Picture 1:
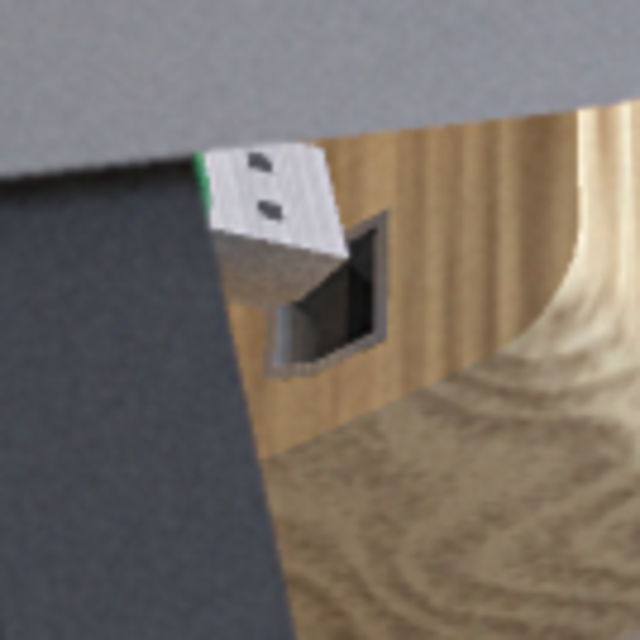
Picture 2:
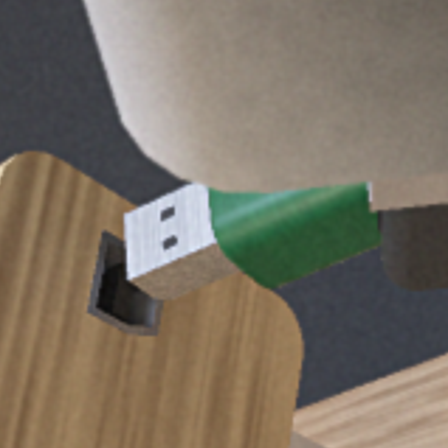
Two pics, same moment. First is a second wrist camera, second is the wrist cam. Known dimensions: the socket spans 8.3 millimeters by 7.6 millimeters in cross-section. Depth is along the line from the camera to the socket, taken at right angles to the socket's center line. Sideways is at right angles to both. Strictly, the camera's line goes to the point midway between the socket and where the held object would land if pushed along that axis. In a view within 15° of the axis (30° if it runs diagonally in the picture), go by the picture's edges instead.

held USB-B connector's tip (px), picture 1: (299, 239)
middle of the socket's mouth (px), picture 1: (325, 305)
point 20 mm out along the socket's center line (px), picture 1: (123, 147)
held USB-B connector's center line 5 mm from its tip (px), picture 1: (236, 225)
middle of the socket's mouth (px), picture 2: (129, 289)
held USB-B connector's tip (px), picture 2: (145, 264)
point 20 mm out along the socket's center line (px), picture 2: (249, 239)
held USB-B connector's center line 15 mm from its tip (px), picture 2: (263, 212)
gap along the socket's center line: 0.6 cm
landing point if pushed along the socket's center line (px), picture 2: (110, 279)
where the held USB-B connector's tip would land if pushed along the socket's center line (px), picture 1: (359, 287)
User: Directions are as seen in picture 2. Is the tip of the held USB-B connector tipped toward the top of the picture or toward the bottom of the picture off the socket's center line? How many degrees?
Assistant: 0°
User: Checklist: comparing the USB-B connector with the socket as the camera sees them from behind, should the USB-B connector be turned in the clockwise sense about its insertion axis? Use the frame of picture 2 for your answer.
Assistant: Yes
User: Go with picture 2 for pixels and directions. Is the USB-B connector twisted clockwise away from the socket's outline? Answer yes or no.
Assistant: No
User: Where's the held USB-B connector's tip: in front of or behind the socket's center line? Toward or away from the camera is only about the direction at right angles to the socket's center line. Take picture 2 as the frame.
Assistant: in front
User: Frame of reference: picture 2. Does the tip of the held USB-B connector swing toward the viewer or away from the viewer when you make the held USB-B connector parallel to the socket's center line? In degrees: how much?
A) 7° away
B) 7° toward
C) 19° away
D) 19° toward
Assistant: C
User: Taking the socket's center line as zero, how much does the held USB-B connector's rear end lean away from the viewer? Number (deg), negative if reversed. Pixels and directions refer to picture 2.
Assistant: 19
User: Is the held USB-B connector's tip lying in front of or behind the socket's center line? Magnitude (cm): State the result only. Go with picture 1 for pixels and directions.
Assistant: 0.2 cm in front
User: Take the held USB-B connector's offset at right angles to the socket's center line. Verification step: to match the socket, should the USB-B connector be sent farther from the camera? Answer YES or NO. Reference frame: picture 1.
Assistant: YES
